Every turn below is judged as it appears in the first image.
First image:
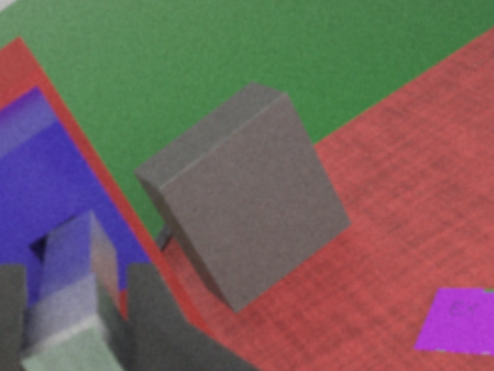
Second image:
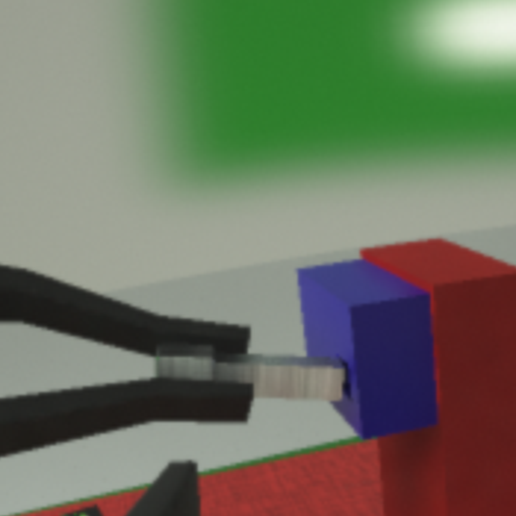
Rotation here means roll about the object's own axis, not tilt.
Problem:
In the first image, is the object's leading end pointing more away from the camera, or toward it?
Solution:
Away
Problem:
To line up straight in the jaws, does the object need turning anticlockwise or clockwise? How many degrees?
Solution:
Clockwise, 30°
